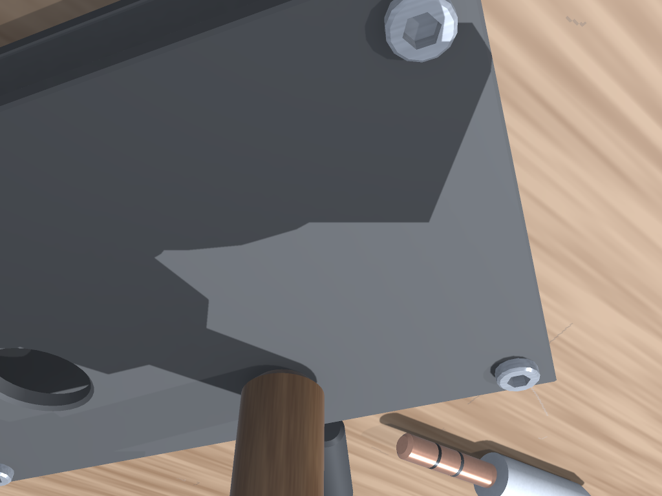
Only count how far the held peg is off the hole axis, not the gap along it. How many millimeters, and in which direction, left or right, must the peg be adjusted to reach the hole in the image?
36.8 mm, left

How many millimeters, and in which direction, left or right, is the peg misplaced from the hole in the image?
36.8 mm, right

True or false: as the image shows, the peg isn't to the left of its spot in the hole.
True
